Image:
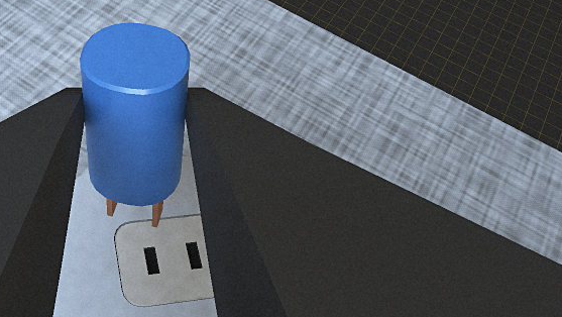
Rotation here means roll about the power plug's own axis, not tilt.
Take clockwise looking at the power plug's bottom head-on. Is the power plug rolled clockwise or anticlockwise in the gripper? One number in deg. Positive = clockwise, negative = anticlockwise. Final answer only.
-16
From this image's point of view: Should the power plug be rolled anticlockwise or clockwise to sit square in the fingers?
Anticlockwise
